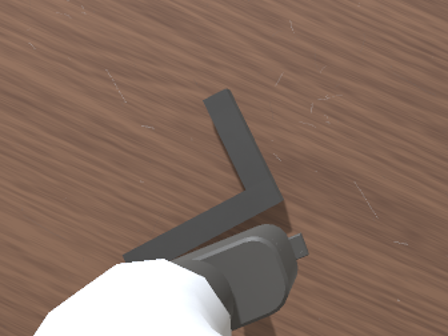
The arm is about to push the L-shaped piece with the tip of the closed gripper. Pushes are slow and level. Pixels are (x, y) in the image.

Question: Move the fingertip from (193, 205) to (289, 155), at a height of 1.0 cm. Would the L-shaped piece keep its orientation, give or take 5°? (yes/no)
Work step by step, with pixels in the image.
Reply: In the image, it goes mostly right.
The center of mass is at (217, 192).
The push's line passes through the center of mass.
Pushing right, through the center of mass, slides it with almost no turn.
Answer: yes
